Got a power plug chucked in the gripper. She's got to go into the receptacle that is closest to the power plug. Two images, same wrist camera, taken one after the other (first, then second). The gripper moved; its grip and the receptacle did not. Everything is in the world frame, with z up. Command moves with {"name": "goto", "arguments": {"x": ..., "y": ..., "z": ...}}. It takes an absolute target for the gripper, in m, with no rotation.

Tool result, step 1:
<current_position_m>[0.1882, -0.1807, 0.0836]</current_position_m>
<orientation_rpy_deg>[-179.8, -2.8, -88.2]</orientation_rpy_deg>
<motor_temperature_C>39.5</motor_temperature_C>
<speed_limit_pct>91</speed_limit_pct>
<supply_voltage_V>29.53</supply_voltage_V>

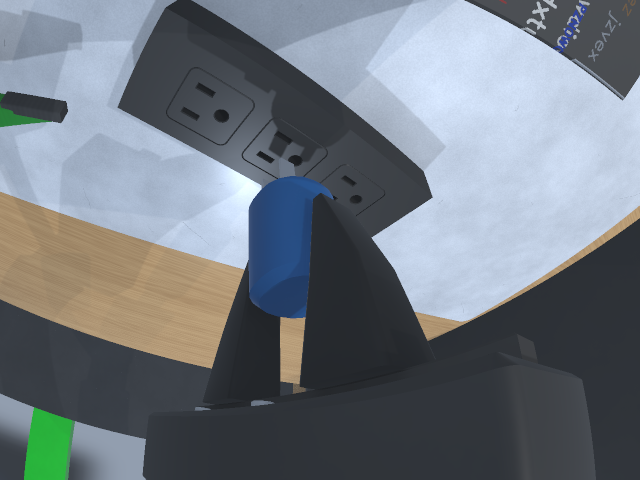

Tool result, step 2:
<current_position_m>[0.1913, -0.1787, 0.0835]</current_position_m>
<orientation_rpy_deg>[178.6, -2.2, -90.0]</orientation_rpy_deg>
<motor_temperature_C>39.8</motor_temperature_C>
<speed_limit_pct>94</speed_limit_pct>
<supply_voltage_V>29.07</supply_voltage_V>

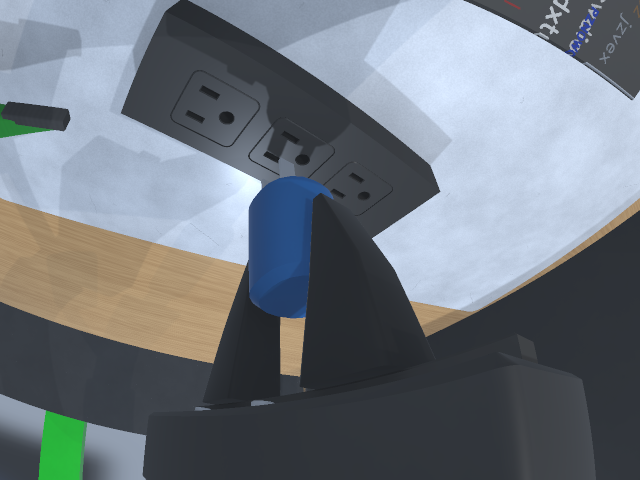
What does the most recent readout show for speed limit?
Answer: 94%

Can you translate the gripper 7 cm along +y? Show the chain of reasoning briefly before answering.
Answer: Now at [0.1913, -0.1787, 0.0835]
Move by [0.0000, 0.0700, 0.0000]
x: 0.1913 + 0.0000 = 0.1913
y: -0.1787 + 0.0700 = -0.1087
z: 0.0835 + 0.0000 = 0.0835
Answer: {"name": "goto", "arguments": {"x": 0.1913, "y": -0.1087, "z": 0.0835}}

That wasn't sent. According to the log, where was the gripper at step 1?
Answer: [0.1882, -0.1807, 0.0836]

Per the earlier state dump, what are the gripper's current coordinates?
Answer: [0.1913, -0.1787, 0.0835]
